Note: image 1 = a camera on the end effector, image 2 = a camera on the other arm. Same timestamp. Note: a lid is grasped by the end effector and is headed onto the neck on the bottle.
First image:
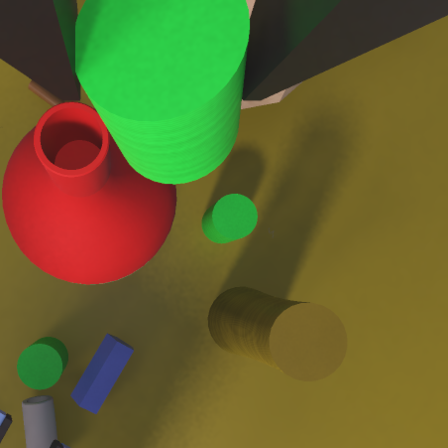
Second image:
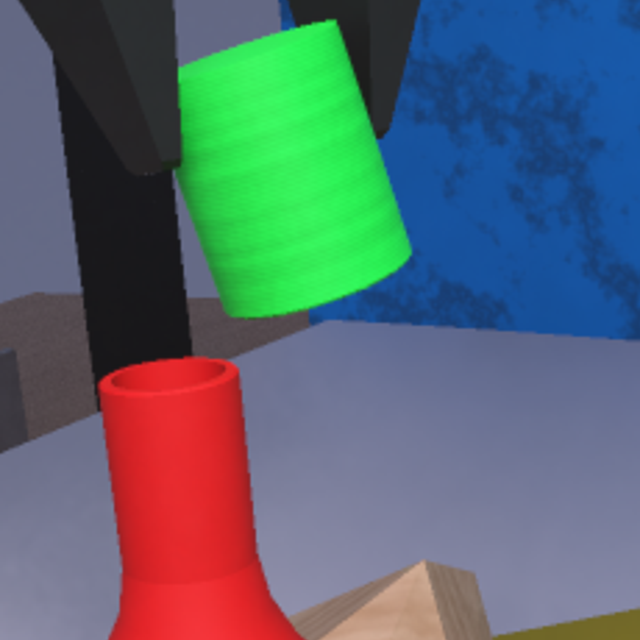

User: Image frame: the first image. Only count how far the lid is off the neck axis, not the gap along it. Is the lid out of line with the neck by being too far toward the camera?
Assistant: No
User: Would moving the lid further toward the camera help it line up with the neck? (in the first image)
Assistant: Yes
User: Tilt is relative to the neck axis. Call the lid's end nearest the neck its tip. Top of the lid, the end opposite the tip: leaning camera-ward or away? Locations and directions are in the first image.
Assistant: Away
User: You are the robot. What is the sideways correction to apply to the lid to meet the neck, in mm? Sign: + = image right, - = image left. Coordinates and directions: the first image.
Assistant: -16.5 mm
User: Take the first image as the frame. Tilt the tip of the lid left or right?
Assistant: Left
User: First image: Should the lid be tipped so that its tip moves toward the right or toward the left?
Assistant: Its tip should move toward the left.
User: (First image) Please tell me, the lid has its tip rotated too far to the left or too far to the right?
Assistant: Too far to the right.
